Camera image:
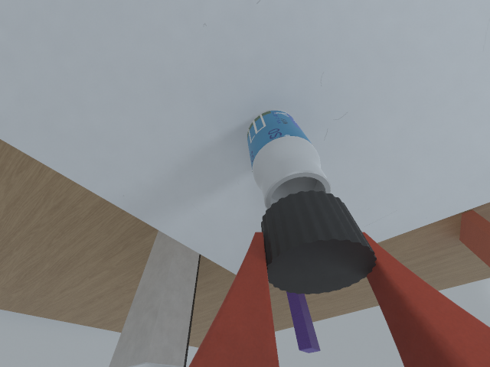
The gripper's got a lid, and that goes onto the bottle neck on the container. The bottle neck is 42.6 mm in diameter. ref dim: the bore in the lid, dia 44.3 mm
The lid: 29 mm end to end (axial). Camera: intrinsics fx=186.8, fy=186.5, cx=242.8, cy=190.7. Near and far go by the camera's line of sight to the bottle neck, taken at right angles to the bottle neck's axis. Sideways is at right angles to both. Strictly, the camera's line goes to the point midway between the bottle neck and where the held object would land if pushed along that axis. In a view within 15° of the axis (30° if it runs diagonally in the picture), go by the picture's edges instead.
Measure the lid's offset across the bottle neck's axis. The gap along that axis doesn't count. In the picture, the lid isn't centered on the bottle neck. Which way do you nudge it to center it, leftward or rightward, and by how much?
Rightward, 2.4 mm

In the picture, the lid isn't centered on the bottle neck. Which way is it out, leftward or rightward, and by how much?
Leftward, 2.4 mm

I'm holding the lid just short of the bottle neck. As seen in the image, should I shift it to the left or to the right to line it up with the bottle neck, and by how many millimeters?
To the right, 2.4 mm

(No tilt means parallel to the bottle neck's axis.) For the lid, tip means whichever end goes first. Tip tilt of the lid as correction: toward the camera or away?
As correction, the tip should be tilted 2° toward the camera.

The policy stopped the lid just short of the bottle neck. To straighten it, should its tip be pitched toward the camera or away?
Its tip should be pitched toward the camera.

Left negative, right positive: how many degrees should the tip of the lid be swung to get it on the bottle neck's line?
-2°

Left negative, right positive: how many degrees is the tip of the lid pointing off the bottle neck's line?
2°

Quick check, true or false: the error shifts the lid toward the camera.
False

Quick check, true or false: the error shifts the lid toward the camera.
False

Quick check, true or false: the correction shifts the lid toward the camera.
True
